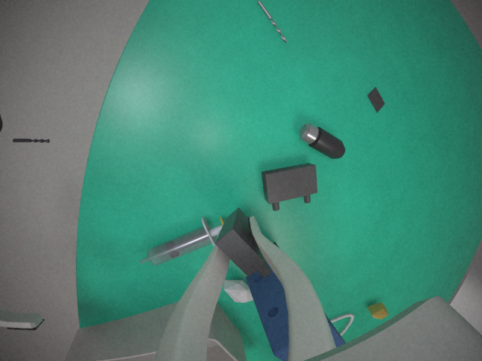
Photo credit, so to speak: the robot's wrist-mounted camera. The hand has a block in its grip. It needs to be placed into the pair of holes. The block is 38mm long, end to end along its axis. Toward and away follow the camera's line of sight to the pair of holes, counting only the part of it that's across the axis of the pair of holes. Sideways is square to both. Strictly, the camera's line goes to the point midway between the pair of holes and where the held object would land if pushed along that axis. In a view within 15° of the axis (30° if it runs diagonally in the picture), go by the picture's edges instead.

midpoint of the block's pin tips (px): [266, 262]
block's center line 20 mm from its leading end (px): [246, 241]
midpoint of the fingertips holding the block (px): [239, 230]
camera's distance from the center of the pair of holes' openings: 14.5 cm
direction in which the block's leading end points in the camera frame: [0.67, 0.74, 0.05]
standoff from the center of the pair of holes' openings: 5.1 mm
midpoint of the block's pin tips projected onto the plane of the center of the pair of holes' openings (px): [270, 266]

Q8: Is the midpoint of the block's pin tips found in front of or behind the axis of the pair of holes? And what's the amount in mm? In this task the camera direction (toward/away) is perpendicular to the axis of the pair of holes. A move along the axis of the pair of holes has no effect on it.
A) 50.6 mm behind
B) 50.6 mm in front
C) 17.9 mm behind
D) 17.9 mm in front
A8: C

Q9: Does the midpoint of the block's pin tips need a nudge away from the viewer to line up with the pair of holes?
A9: no

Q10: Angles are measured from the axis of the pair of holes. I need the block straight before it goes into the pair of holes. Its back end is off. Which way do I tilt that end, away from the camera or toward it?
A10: Toward the camera.

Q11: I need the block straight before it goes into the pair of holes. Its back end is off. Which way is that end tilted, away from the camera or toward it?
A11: Away from the camera.

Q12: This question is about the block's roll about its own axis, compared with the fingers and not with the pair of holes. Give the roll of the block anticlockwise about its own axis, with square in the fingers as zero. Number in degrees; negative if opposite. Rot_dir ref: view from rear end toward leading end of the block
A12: -2

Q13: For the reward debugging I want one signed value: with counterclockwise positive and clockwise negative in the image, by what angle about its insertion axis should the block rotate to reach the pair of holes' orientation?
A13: 7°

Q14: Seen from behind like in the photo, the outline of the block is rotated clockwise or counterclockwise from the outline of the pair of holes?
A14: clockwise

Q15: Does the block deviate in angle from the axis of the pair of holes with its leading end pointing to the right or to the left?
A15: right

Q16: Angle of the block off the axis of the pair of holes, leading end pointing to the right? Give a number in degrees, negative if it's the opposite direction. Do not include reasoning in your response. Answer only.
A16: +4
